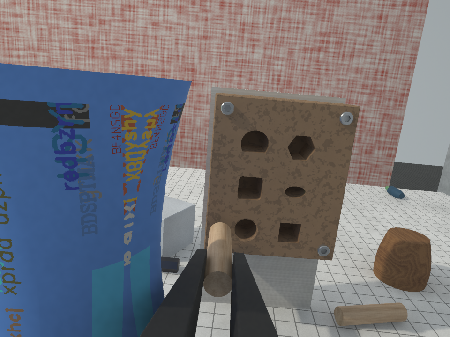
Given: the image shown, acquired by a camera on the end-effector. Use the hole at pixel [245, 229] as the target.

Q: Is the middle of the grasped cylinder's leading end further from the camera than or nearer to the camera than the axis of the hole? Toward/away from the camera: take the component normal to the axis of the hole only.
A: Nearer

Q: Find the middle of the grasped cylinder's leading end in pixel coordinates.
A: (220, 232)

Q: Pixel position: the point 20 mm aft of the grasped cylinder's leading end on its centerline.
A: (219, 254)

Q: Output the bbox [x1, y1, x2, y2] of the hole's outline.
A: [234, 219, 256, 240]

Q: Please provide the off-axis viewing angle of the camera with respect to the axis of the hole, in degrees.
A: 25

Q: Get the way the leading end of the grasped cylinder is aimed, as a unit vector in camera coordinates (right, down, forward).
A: [0.00, -0.26, 0.97]

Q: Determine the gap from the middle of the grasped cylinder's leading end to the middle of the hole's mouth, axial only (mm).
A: 3

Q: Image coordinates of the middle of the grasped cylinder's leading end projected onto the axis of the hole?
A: (246, 232)

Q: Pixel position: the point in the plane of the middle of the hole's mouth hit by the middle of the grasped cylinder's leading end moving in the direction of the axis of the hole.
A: (220, 229)

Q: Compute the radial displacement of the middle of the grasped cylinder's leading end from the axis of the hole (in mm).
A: 12
